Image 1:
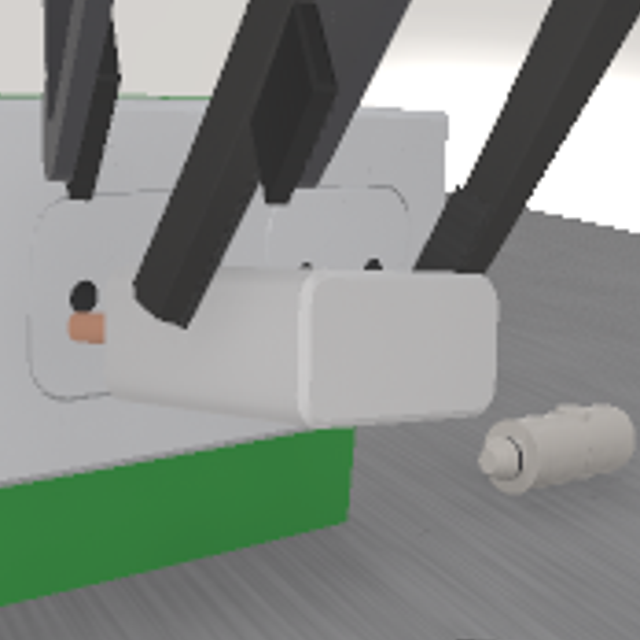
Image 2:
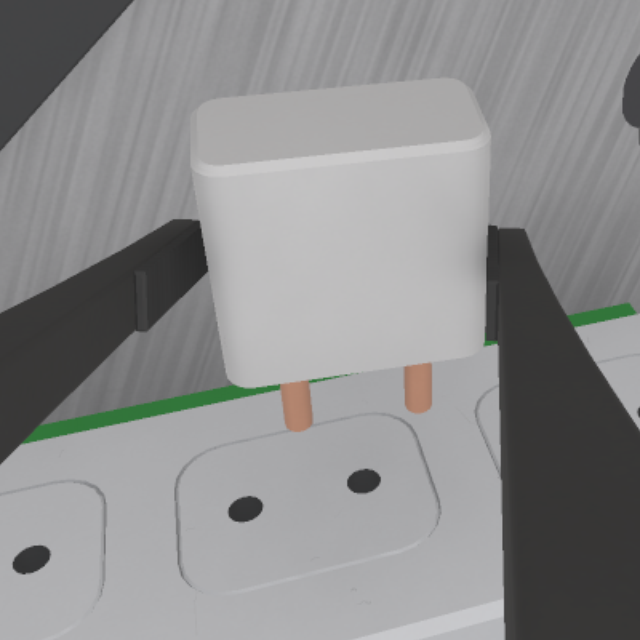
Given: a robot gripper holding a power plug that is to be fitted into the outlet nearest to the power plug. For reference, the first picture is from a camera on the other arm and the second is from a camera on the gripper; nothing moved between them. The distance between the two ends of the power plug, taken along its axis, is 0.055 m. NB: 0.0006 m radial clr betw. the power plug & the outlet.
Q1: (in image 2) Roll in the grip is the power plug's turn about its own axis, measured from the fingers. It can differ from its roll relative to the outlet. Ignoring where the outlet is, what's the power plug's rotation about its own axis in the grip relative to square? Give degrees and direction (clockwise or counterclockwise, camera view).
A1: 14° counterclockwise

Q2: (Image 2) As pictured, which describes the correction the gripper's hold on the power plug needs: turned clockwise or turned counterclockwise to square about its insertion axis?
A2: It needs to be turned clockwise.

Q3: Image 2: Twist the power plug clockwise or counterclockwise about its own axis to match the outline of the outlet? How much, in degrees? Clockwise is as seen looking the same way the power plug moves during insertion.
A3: counterclockwise, 4 deg

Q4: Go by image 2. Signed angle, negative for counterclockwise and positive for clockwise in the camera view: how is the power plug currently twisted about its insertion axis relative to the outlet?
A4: 4°

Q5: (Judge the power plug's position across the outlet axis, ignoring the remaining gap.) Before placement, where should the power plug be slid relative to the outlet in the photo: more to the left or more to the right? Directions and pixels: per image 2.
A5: It should be slid more to the left.

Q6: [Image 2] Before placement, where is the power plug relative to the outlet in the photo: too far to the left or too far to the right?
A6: It's too far to the right.

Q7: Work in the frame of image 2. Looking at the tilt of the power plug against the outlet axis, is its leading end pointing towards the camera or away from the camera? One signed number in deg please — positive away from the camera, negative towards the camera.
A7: +7

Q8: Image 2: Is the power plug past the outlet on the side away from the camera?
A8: Yes

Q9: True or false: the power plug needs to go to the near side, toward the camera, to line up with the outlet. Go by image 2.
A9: True

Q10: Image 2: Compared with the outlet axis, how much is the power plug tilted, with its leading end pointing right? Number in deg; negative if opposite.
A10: -2
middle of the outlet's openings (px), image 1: [130, 293]
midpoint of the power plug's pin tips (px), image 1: [127, 325]
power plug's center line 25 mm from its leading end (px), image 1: [242, 334]
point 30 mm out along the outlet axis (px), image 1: [263, 322]
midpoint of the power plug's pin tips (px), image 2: [359, 414]
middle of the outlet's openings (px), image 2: [305, 494]
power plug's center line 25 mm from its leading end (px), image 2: [351, 295]
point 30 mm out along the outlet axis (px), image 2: [280, 345]
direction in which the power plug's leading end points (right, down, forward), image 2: [-0.02, 0.81, 0.58]
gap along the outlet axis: 11.8 mm
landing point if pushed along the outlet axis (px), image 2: [366, 469]
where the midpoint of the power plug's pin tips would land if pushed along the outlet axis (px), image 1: [79, 314]
